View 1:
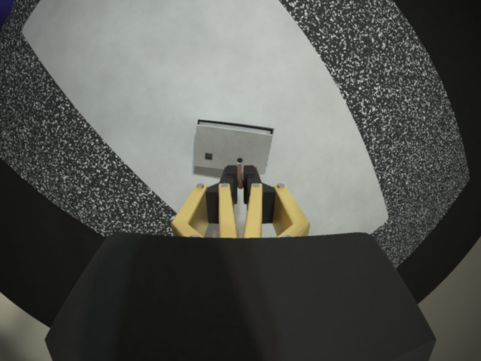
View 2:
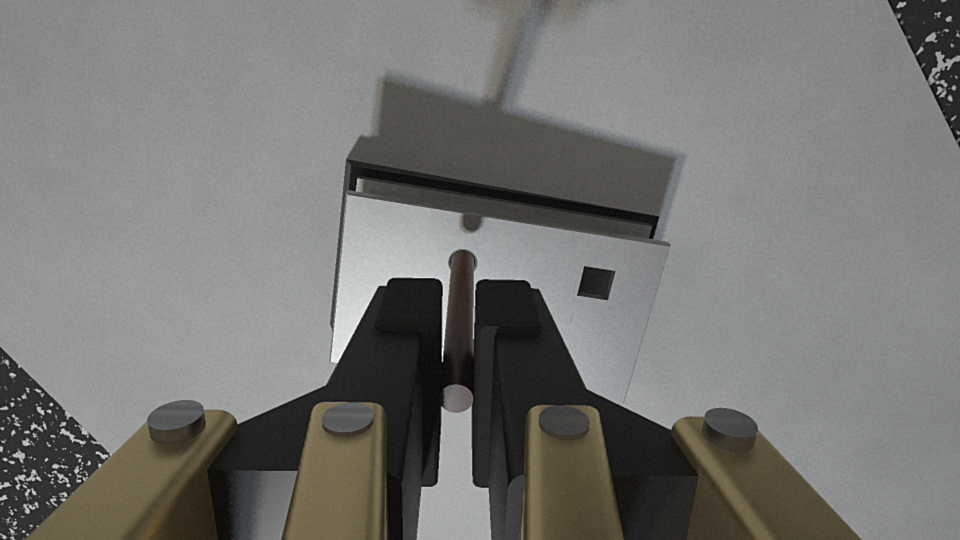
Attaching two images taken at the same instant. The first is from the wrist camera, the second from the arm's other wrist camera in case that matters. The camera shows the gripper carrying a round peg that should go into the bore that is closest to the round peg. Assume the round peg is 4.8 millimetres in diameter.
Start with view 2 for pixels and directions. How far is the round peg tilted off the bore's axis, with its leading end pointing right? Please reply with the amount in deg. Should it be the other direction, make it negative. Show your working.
Leading end at (462, 260)
30 mm back along its center line: (459, 331)
If it were straight, that would be at (462, 320)
The difference has a component of 3.0 px left
At about 5.96 px/mm, that's 3.0 / 5.96 = 0.5 mm
Its rear end leans asin(0.5 / 30) = 1° that way, so its leading end points right
Answer: 1
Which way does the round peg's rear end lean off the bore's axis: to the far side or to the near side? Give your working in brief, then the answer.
If it were straight, the round peg would be seen about 20° from end-on
It's seen about 23° from end-on
Its rear end leans 23 - 20 = 3° to the far side, so its leading end points to the near side
Answer: Far side
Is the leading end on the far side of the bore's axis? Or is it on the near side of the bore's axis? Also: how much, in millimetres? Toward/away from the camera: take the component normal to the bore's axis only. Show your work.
View 2: leading end at (462, 260), bore at (462, 262)
View 1: leading end at (239, 166), bore at (239, 160)
Let g be the gap along the axis, d the offset away from view 2's camera, and s the offset to the right in view 2
s ≈ 0.0 mm
In view 2 it looks -0.5 mm out along the axis: 0.34 g + 0.94 d = -0.5
In view 1 it looks 5.1 mm out along the axis: 0.35 g - 0.94 d + 0.02 s = 5.1
Solving: g = 6.7 mm, d = -2.9 mm
Answer: Near side, 2.9 mm
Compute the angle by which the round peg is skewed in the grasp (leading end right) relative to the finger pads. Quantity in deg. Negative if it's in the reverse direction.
1
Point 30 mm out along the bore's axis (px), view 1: (239, 172)
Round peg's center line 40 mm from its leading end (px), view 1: (240, 181)
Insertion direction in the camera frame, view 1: [0.00, -0.44, 0.90]
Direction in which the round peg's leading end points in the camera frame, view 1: [-0.02, -0.37, 0.93]
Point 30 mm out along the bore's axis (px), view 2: (462, 319)
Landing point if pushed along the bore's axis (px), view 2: (462, 250)
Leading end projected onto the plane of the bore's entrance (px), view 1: (239, 163)
